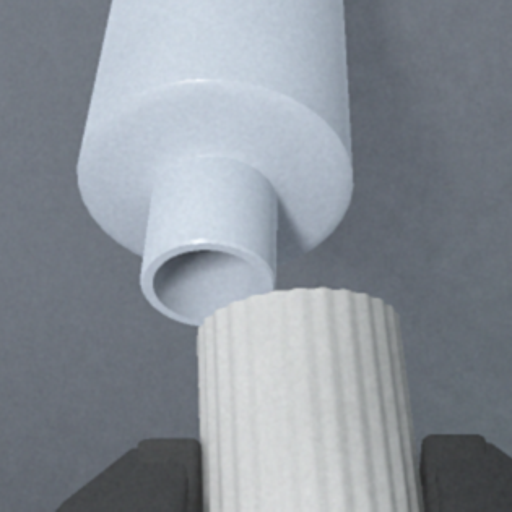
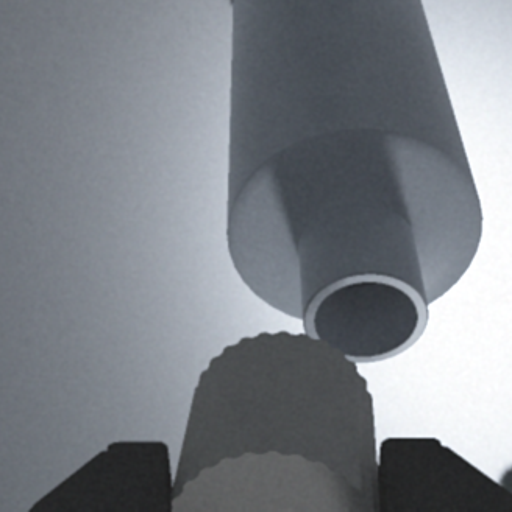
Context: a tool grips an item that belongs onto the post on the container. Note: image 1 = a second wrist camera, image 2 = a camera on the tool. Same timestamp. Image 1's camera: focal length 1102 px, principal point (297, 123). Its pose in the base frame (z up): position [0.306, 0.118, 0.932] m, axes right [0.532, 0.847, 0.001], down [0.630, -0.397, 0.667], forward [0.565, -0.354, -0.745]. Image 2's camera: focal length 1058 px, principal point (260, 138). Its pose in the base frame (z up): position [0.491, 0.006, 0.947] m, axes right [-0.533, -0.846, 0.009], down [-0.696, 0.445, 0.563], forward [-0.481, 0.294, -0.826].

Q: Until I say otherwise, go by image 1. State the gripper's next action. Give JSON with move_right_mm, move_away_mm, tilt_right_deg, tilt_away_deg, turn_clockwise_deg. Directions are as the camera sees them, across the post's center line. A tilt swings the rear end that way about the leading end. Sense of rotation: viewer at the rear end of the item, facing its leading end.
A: {"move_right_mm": -11.5, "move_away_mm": 6.1, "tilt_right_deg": -5, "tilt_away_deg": -15, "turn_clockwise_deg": 0}
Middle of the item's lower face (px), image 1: (298, 330)
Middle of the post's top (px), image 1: (208, 286)
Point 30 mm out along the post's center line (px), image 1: (192, 497)
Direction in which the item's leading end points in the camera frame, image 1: [-0.07, -0.84, 0.54]
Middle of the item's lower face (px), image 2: (282, 411)
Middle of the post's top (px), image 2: (366, 320)
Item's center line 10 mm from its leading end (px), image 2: (279, 456)
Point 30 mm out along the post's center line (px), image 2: (389, 502)
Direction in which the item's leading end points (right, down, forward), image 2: [0.06, -0.32, 0.94]
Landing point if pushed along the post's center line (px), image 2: (280, 349)
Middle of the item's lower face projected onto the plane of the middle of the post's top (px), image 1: (298, 258)
